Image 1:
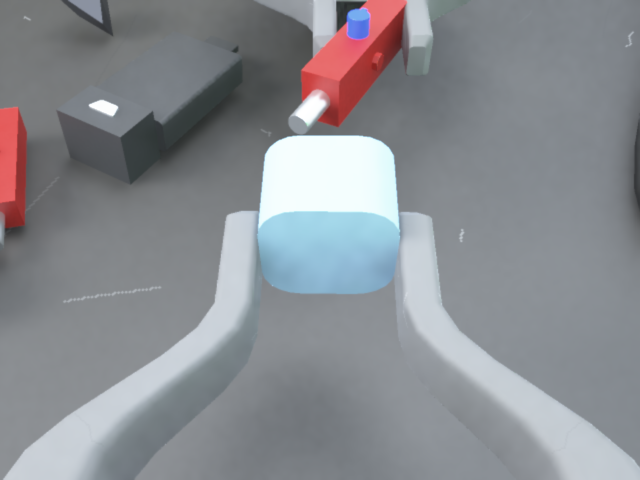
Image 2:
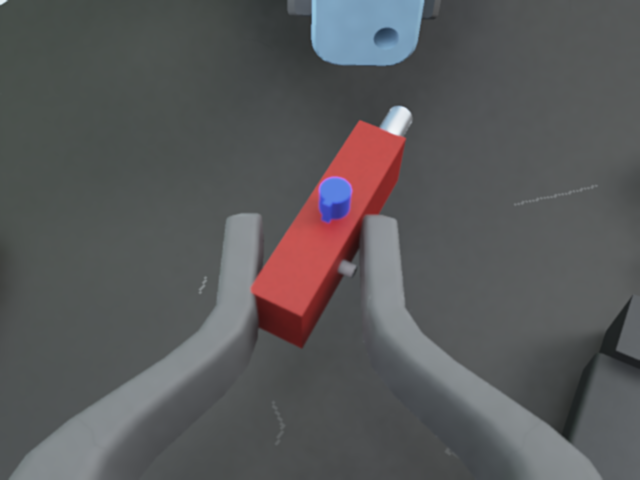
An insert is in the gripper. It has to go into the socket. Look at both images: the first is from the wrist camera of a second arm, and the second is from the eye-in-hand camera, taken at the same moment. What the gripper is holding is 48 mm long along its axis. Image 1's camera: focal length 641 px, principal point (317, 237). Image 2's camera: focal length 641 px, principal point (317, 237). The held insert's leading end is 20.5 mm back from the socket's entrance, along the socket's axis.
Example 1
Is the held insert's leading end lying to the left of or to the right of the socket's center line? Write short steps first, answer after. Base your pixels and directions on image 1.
Tip at (297, 125), socket at (304, 192)
Gap along the axis ≈ 20.5 mm
Pushed straight in, it lands at (293, 201)
Its miss has a component of 10.6 px to the left
Scale that way ≈ 5.54 px/mm
Offset = 10.6 / 5.54 = 1.9 mm
So: left
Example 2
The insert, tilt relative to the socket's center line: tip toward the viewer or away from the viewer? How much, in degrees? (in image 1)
4 deg toward
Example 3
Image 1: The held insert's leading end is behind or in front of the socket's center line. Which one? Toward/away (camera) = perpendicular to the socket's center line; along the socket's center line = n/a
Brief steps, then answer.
Image 1: tip at (297, 125), socket at (304, 192)
Image 2: tip at (401, 115), socket at (386, 38)
Let g be the gap along the axis, d the offset away from image 1's camera, and s the offset to the right in image 1
s ≈ -1.9 mm
In image 1 it looks 13.6 mm out along the axis: 0.75 g - 0.66 d - 0.01 s = 13.6
In image 2 it looks 14.0 mm out along the axis: 0.57 g + 0.82 d - 0.09 s = 14.0
Solving: g = 20.4 mm, d = 2.7 mm
So: behind
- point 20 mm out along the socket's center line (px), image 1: (307, 117)
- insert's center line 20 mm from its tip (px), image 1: (341, 75)
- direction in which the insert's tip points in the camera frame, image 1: [-0.46, 0.65, -0.60]
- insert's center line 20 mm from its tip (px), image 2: (355, 191)
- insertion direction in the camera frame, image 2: [0.02, -0.79, 0.62]
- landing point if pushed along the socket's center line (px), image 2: (395, 49)
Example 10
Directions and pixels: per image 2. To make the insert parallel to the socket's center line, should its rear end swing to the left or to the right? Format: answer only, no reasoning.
right
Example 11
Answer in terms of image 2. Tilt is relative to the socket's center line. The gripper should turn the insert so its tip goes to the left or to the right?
So the tip goes to the left.
